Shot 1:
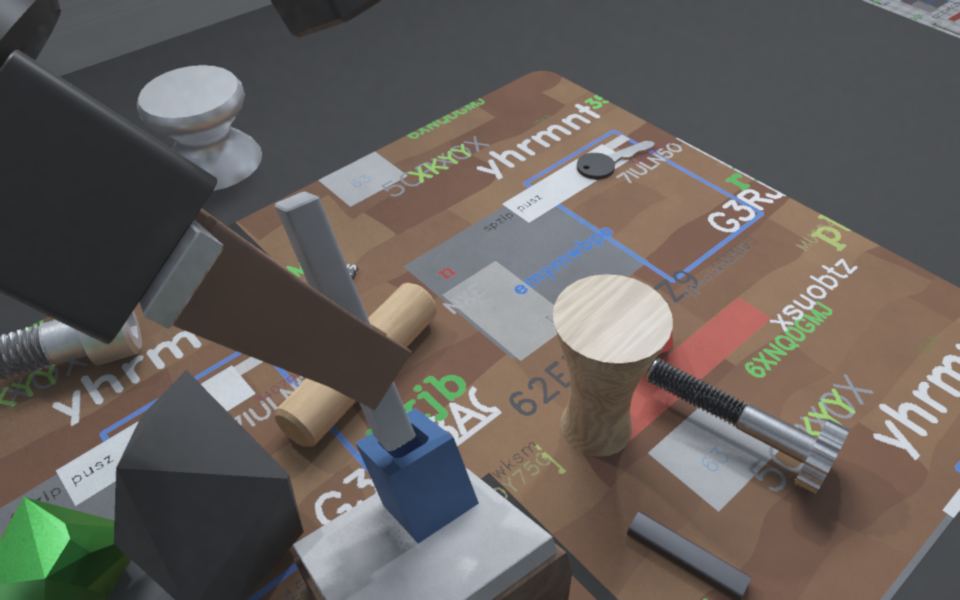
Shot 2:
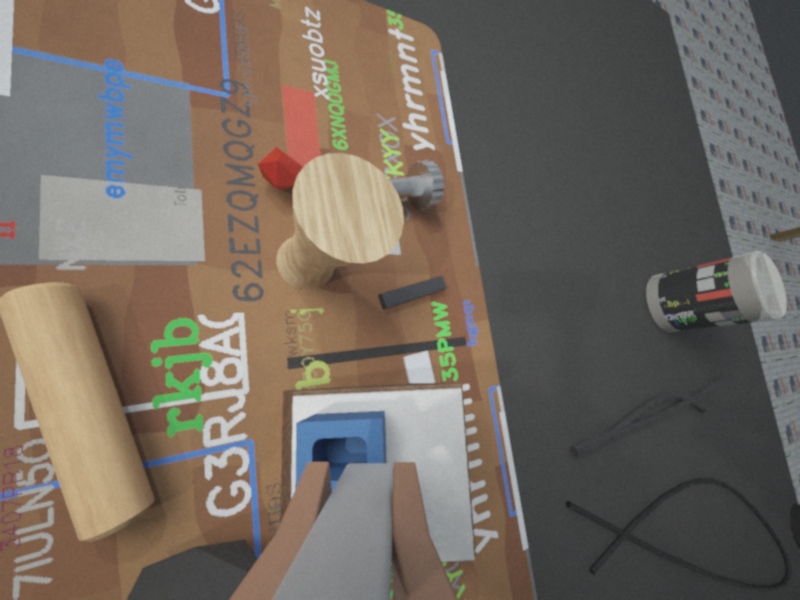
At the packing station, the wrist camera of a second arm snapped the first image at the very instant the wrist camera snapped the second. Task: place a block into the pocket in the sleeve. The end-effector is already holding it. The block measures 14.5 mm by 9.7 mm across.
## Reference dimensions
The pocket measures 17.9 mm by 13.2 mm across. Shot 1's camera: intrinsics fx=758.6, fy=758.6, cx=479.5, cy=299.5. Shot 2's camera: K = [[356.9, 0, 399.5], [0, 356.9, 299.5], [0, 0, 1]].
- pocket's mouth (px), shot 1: (403, 440)

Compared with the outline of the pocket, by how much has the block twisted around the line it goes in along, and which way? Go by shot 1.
Clockwise, 2.6°.
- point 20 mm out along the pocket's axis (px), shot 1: (381, 388)

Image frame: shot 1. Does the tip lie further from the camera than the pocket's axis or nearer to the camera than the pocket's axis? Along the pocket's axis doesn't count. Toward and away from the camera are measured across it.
nearer
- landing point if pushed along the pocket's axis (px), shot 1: (404, 459)

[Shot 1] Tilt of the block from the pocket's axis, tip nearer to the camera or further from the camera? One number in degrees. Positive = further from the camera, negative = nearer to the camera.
0.0

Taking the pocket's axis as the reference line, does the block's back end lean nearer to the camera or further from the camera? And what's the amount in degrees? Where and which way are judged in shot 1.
0.0°
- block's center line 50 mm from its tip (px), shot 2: (346, 570)

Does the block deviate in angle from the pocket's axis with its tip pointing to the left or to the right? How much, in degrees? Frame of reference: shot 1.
0.0°
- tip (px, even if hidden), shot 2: (369, 480)
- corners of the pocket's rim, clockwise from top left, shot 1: (374, 440), (408, 420), (432, 439), (396, 461)
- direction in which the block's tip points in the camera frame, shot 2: [-0.01, 0.20, 0.98]
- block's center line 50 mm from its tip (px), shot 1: (334, 293)
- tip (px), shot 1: (394, 436)
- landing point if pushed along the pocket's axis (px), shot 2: (371, 472)
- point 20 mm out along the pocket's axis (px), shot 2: (327, 475)
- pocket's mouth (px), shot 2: (339, 458)
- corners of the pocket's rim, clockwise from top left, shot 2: (312, 438), (366, 436), (367, 479), (311, 482)

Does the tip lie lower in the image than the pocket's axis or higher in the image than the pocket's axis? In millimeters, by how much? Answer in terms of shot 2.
lower, 4 mm

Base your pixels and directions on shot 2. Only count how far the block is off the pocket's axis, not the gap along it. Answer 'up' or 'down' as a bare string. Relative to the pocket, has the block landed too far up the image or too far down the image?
down
